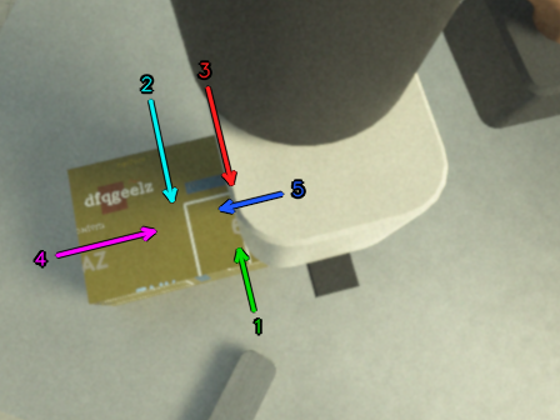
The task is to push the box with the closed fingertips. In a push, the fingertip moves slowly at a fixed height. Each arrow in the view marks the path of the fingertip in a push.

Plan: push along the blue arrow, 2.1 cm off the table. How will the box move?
It slides along with almost no turn.
